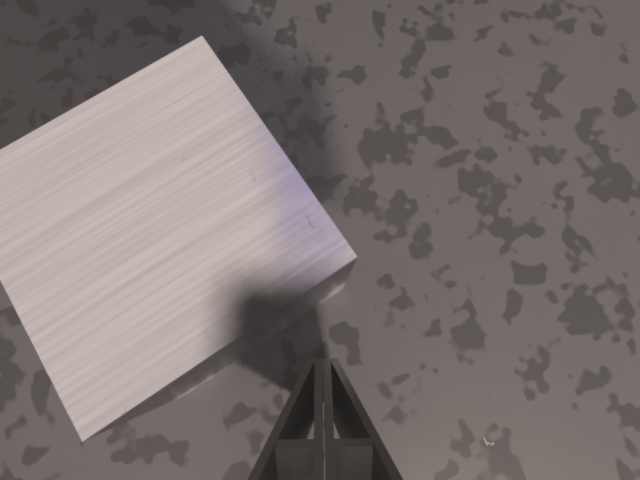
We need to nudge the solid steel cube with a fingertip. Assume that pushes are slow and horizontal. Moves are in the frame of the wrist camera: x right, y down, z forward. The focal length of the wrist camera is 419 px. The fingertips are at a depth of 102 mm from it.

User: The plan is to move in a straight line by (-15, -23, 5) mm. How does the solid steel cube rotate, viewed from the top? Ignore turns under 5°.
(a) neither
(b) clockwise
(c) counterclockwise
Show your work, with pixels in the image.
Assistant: The push goes from (323, 386) to (264, 290).
In the image, it goes mostly up.
The center of mass is at (193, 246). Projected to the push's height, it's at (213, 260).
The push's line passes right of the center of mass.
Pushing up, right of the center of mass, turns it counterclockwise.
Answer: c
